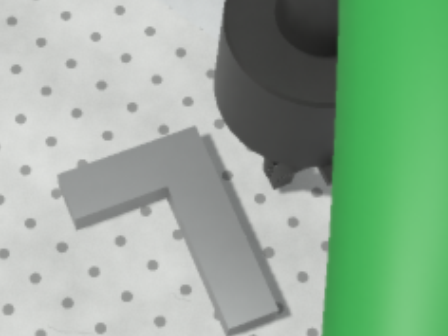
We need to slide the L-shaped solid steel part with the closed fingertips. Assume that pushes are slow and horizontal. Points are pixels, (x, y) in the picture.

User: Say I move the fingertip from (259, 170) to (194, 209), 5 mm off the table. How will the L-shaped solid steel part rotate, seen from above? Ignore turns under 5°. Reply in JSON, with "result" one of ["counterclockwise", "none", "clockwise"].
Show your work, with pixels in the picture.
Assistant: In the picture, it goes mostly left.
The center of mass is at (179, 215).
The push's line passes through the center of mass.
Pushing left, through the center of mass, slides it with almost no turn.
Answer: {"result": "none"}
